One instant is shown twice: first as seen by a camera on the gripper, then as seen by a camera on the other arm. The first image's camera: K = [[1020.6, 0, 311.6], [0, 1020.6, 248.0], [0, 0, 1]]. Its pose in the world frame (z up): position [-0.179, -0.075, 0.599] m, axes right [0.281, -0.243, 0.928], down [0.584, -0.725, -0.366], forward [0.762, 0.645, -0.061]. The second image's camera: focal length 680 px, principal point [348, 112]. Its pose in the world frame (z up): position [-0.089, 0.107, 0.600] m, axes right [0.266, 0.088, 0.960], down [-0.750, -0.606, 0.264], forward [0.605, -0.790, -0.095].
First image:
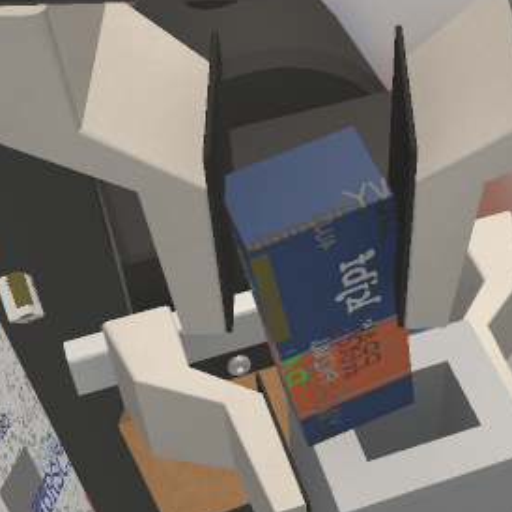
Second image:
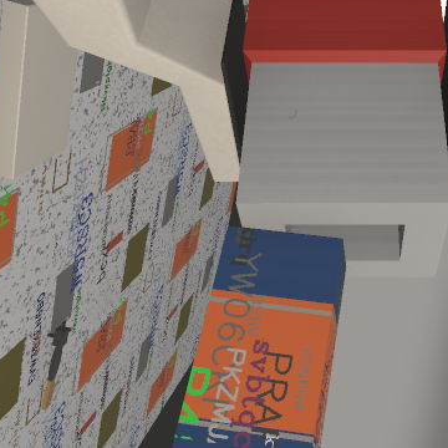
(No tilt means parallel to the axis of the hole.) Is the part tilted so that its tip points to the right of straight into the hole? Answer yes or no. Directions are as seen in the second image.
yes

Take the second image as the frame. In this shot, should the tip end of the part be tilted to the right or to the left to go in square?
It should be tilted to the left.

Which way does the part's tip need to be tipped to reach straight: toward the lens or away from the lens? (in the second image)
Away from the lens, by 5°.

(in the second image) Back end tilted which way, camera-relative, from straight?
Away from the camera.

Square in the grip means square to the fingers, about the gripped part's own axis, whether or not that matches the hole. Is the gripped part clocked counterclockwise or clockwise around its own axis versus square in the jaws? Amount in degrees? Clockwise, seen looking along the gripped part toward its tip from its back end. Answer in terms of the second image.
20° counterclockwise

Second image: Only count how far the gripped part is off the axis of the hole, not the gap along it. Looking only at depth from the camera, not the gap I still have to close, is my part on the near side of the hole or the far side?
It's on the near side.

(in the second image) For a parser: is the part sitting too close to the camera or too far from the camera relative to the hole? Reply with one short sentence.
It is too close to the camera.
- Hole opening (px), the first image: [408, 409]
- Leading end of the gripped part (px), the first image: [347, 394]
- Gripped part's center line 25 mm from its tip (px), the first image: [329, 312]
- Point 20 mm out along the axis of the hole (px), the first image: [416, 332]
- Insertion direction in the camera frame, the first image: [0.02, 0.66, 0.75]
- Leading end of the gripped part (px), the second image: [289, 246]
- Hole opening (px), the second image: [344, 243]
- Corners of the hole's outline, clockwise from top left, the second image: [284, 224], [405, 224], [400, 260], [289, 260]
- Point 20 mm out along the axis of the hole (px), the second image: [344, 368]
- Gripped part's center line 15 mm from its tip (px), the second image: [270, 343]
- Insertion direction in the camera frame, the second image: [0.00, -0.79, 0.61]
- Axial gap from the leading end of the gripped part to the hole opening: 3 mm
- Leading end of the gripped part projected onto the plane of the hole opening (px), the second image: [290, 231]
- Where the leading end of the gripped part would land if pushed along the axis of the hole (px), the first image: [347, 403]

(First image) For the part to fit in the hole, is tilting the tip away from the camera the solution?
No

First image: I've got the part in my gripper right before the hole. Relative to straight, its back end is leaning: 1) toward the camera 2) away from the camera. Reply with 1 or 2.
1

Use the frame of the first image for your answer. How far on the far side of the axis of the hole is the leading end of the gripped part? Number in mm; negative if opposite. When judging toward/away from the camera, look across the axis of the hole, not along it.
0

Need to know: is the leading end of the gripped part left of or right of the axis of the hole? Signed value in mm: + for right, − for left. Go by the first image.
-10

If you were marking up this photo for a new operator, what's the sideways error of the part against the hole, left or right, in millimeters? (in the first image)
Left, 10 mm
